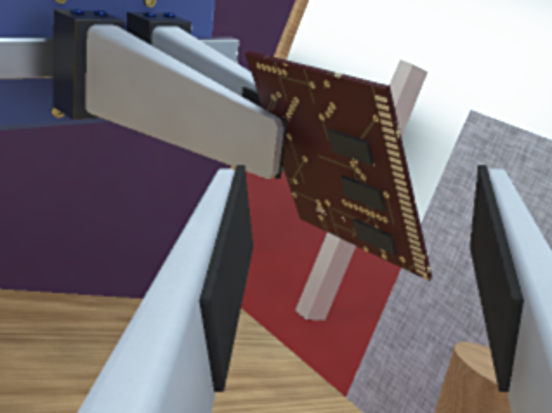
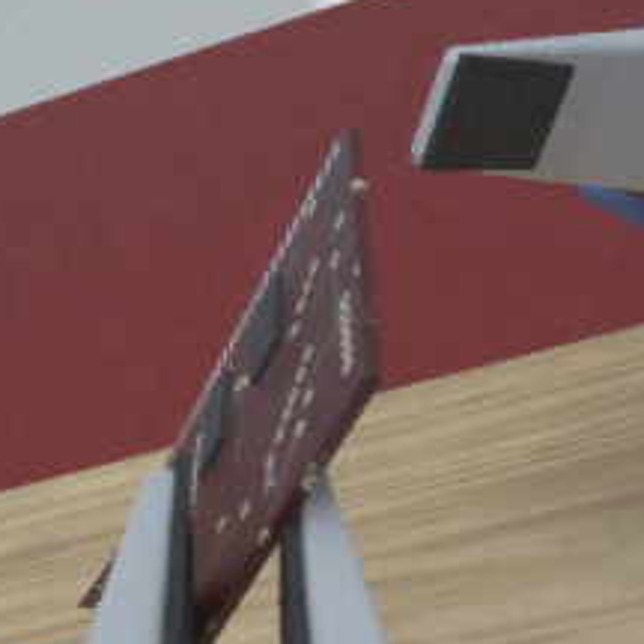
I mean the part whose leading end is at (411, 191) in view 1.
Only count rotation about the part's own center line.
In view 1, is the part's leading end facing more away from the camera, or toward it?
toward

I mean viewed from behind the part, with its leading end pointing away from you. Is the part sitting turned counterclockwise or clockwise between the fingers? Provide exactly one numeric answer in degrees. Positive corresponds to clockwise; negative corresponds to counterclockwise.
24.7
